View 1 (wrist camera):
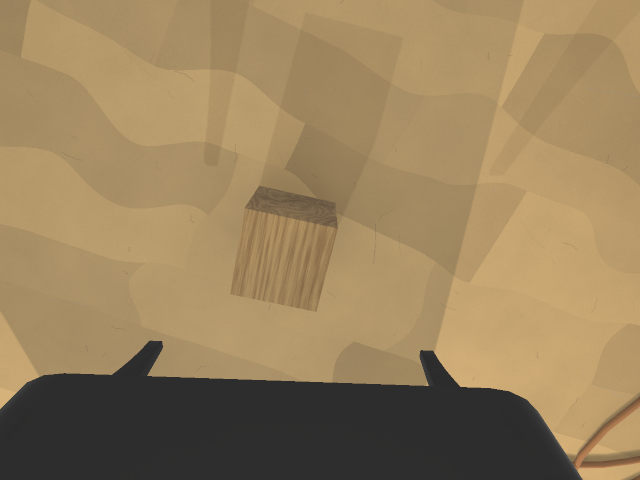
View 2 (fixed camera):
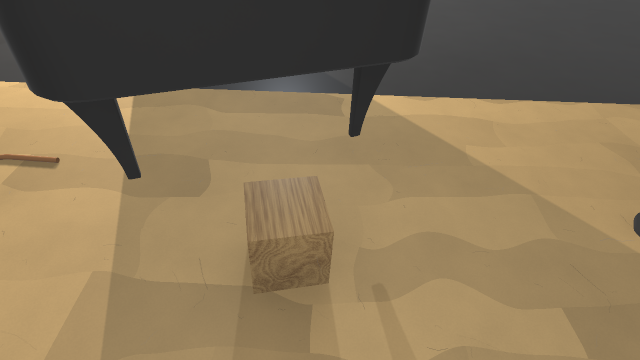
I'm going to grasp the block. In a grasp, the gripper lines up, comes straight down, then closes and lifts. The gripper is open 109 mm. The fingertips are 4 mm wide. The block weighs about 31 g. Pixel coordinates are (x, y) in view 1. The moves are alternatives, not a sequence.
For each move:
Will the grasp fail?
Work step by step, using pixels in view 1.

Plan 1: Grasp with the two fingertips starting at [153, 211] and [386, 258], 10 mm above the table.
Way in: clear.
The fingers overlap it by 27 mm from their tips.
Width at the pads: 35 mm
Once gripped, the pads press on it head-on.
Weight: about 31 g
Center of mass: [286, 245], 1 mm horizontally from the middle of where it's gripped
The pads can hold that.
Answer: No

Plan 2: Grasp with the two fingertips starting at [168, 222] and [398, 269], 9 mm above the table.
Way in: clear.
The fingers overlap it by 28 mm from their tips.
Width at the pads: 35 mm
Once gripped, the pads press on it head-on.
Weight: about 31 g
Center of mass: [286, 245], 5 mm horizontally from the middle of where it's gripped
The pads can hold that.
Answer: No
